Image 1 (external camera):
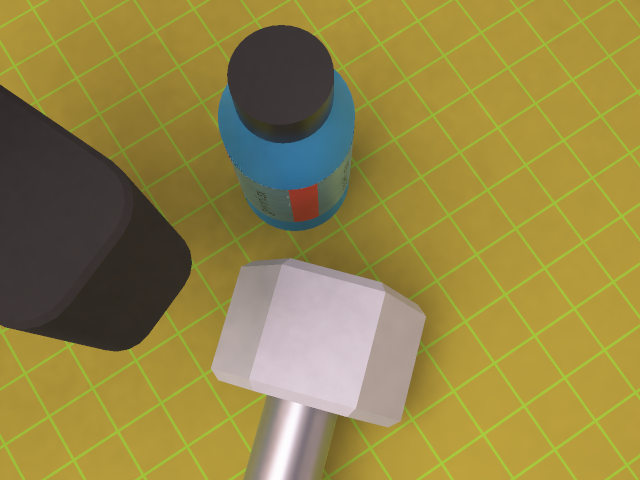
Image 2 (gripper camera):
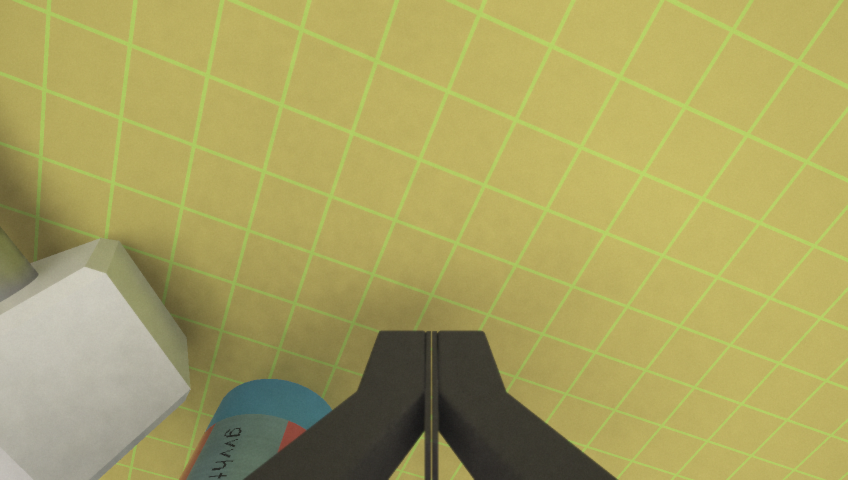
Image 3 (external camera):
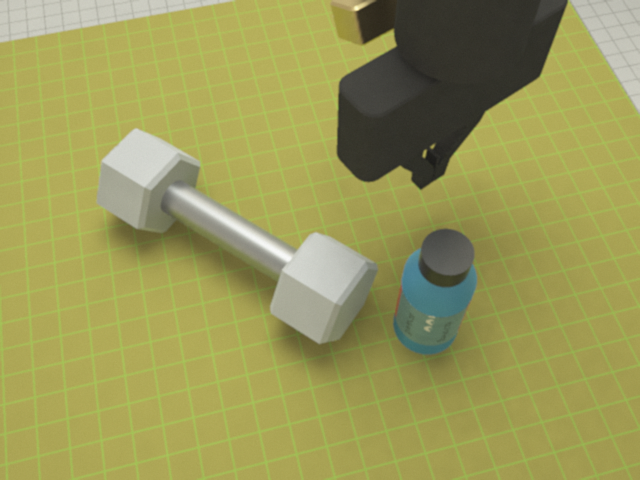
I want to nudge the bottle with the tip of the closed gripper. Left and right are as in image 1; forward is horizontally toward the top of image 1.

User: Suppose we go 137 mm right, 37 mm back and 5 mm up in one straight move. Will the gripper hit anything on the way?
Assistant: Yes
